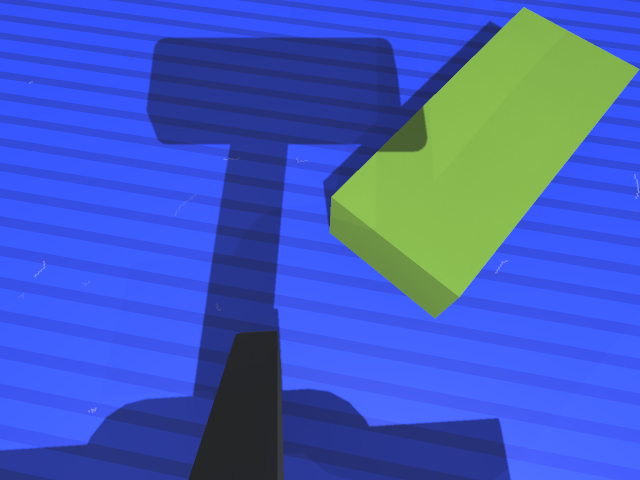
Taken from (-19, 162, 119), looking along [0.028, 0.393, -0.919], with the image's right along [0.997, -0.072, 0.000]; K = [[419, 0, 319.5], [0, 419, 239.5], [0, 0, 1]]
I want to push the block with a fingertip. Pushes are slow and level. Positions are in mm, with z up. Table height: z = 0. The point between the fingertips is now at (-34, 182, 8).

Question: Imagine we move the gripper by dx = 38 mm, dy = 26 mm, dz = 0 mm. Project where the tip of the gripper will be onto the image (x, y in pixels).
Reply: (390, 241)

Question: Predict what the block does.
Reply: It slides along with almost no turn.
